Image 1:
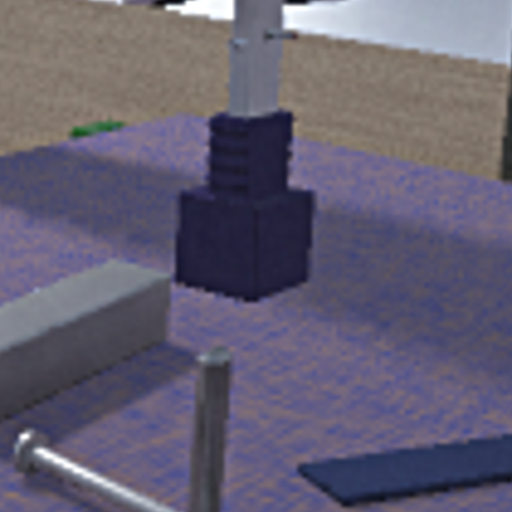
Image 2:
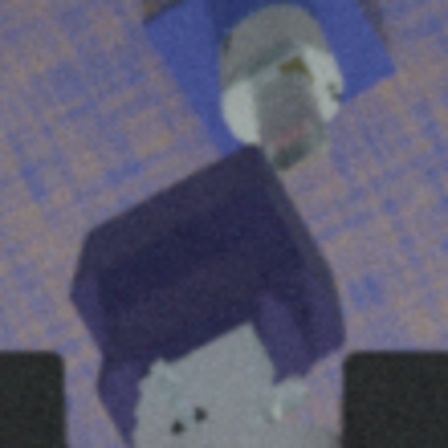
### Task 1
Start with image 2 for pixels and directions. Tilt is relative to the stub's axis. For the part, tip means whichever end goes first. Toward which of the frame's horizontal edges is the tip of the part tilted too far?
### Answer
Toward the top edge

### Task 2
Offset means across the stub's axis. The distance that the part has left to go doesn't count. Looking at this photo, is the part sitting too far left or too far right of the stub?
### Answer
It's sitting too far left.

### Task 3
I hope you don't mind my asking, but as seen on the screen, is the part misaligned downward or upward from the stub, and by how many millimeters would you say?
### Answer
Downward, 7.9 mm

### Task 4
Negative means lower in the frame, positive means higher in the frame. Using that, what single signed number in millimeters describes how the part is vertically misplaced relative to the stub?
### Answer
-7.9 mm

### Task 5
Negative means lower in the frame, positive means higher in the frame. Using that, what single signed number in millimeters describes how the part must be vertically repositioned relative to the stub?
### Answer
+7.9 mm

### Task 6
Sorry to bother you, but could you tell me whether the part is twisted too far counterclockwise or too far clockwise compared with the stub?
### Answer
Clockwise

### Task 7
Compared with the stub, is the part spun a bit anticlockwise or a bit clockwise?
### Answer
clockwise
